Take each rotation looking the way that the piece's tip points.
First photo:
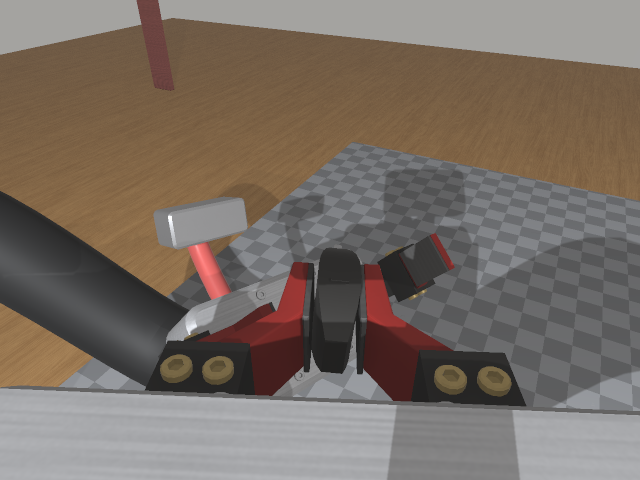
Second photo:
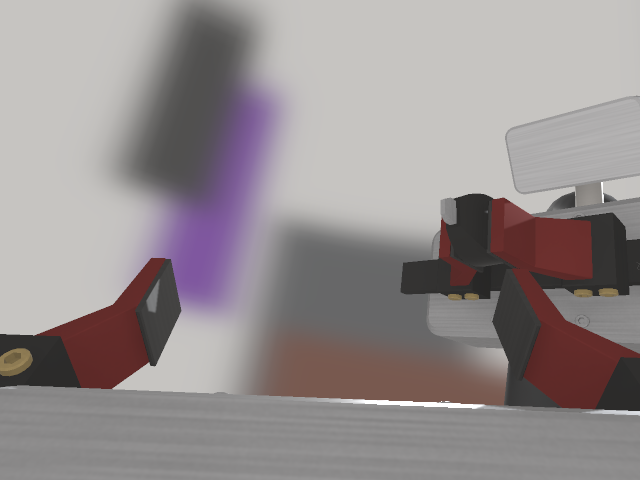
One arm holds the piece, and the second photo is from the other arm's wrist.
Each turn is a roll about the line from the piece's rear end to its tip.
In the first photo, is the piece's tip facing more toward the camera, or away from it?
away
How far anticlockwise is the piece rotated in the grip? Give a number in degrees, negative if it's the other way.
-5
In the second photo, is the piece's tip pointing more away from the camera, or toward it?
toward
